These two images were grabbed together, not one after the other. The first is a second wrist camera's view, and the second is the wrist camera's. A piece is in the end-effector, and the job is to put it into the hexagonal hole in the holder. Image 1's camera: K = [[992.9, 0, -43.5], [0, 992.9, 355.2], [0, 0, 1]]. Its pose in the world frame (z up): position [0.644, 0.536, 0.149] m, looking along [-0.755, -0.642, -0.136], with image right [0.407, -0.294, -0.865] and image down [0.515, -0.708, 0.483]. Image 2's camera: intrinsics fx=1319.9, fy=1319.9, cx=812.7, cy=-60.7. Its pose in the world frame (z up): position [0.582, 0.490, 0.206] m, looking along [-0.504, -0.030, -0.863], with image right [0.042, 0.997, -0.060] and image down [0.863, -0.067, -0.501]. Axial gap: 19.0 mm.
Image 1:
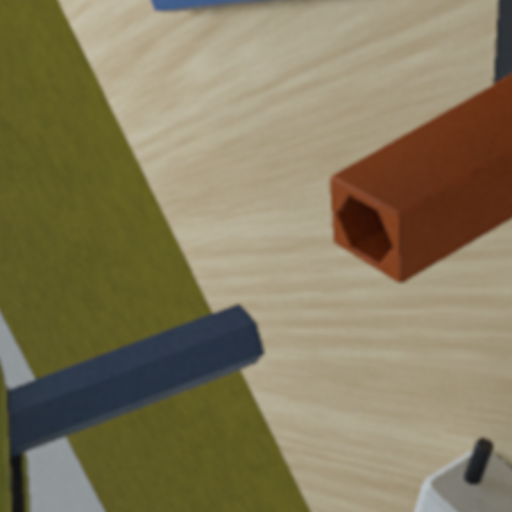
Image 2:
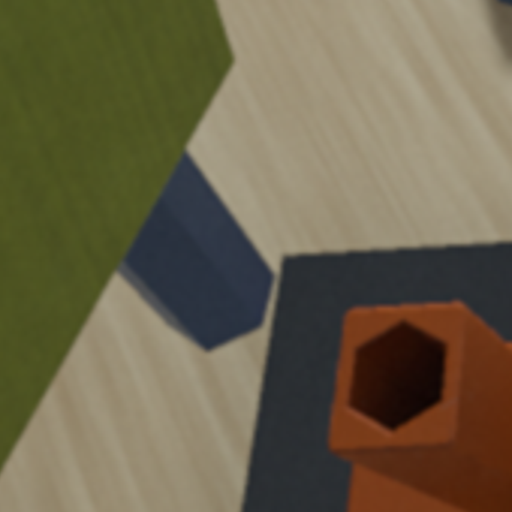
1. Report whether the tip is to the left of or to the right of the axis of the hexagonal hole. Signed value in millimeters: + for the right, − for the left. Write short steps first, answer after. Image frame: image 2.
Tip at (222, 300), hexagonal hole at (397, 375)
Gap along the axis ≈ 19.0 mm
Pushed straight in, it lands at (304, 349)
Its miss has a component of 97.4 px to the left
Scale that way ≈ 9.58 px/mm
Offset = 97.4 / 9.58 = 10.2 mm
=> -10.2
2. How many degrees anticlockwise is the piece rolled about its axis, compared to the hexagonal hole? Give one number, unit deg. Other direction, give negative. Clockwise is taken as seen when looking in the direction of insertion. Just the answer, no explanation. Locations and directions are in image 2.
-2
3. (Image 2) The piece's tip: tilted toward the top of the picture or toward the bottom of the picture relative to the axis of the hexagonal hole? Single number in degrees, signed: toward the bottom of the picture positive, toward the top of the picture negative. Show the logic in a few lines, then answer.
Tip at (222, 300)
10 mm back along its center line: (184, 254)
If it were straight, that would be at (169, 268)
The difference has a component of 15.4 px toward the top of the picture
At about 12.05 px/mm, that's 15.4 / 12.05 = 1.3 mm
Its tail end leans asin(1.3 / 10) = 7° that way, so its tip points toward the bottom of the picture
=> 7
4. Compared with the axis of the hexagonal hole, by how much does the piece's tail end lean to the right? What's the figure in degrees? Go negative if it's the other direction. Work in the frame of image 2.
5
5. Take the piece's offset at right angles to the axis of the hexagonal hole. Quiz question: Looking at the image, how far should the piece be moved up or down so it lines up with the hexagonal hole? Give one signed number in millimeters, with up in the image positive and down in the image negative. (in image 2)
-2.8 mm
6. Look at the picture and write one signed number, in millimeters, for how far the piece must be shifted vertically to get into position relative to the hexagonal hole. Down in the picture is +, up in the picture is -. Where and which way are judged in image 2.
+2.8 mm
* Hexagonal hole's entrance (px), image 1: (364, 230)
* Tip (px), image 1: (247, 333)
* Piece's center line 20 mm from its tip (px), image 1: (125, 380)
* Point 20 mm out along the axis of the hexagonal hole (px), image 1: (248, 296)
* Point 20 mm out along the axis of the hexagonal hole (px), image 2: (322, 327)
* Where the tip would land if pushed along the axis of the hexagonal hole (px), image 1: (350, 273)
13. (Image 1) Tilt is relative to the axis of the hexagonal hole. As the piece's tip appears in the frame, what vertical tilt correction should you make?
Tip tilted up
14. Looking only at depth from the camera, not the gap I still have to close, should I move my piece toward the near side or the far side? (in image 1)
Toward the near side.
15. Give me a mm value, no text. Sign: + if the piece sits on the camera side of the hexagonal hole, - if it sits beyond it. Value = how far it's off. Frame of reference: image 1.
-9.5
